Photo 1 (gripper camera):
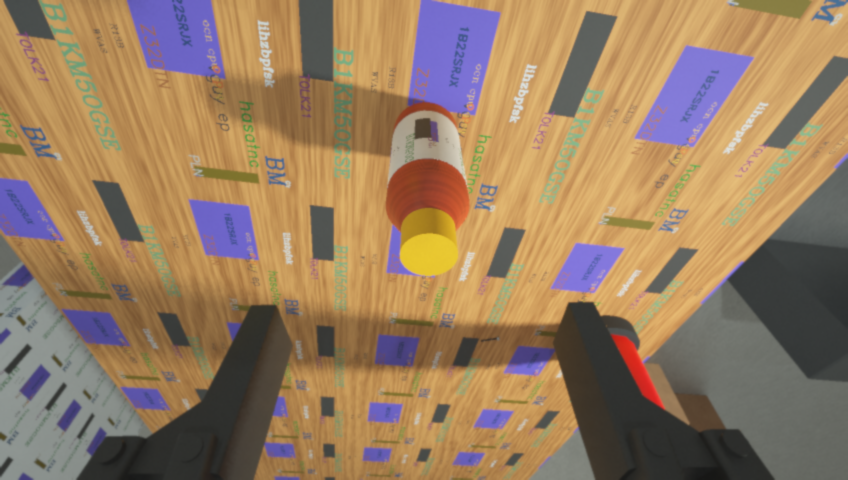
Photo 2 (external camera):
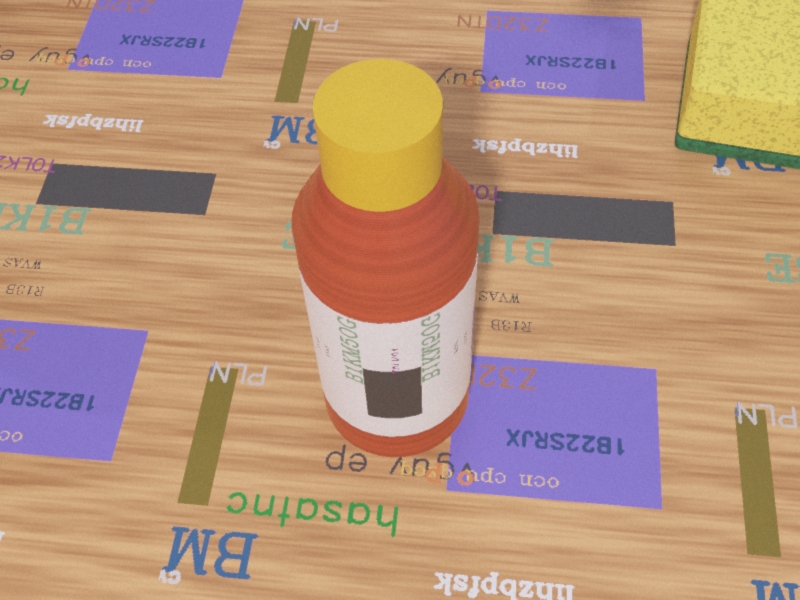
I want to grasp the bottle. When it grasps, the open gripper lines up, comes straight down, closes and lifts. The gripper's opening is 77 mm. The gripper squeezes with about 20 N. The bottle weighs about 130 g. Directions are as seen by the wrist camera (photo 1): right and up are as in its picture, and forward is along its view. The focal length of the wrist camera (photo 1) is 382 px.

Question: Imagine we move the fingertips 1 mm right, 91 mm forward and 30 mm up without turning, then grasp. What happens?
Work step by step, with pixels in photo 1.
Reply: Open fingertips: [351, 228] and [500, 226]
Their height above the table: 108 mm
Way in: clear.
The fingers overlap it by 21 mm from their tips.
Width at the pads: 27 mm
Once gripped, the pads press on it head-on.
Weight: about 130 g
Center of mass: [426, 174], 0 mm horizontally from the middle of where it's gripped
The pads can hold that.
Answer: It's held firmly, and lifts cleanly.
